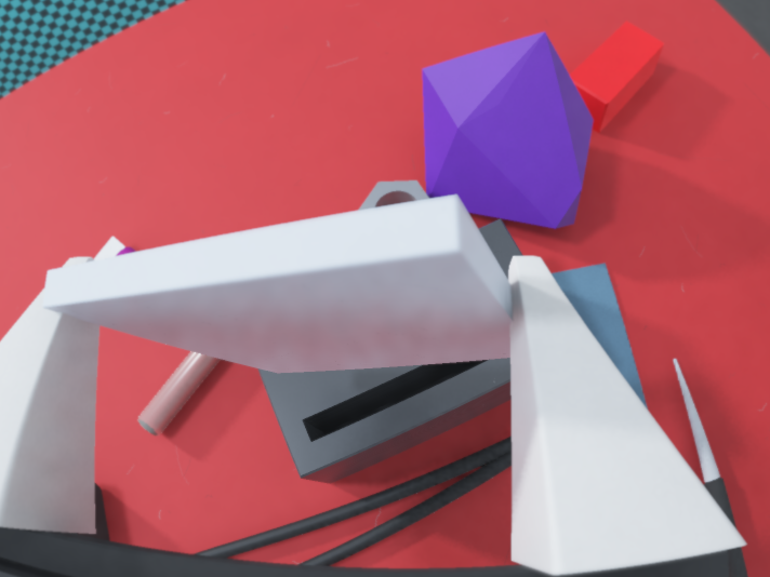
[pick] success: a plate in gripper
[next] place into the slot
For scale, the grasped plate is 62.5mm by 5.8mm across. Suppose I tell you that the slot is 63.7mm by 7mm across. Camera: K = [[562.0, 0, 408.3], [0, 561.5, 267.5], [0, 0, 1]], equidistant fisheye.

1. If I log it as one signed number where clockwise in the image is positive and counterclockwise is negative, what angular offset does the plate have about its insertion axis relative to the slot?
25°
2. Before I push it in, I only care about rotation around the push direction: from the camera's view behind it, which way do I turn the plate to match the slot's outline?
Counterclockwise
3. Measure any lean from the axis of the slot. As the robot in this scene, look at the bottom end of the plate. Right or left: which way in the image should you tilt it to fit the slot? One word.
left
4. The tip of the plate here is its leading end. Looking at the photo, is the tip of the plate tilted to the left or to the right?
To the right.
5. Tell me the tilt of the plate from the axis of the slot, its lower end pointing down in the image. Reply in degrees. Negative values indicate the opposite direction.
-6
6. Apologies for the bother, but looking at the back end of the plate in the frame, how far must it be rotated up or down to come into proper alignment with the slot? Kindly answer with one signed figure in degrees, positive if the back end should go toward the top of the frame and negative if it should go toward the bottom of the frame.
+6°
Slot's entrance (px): (409, 384)
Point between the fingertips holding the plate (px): (288, 261)
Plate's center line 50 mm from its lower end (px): (280, 301)
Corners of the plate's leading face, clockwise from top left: (278, 350), (536, 328), (538, 355), (277, 373)
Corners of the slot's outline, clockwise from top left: (301, 419), (504, 325), (515, 346), (311, 442)
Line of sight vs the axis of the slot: 13 deg
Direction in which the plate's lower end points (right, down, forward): [0.32, 0.29, 0.90]
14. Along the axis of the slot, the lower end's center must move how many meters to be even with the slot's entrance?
Can't tell exactly when looking along the axis: roughly 0.0220 to 0.0390 m. A look from the side would help.
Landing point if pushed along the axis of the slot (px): (409, 384)
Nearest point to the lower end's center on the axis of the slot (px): (397, 354)
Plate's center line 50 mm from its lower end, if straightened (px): (362, 261)
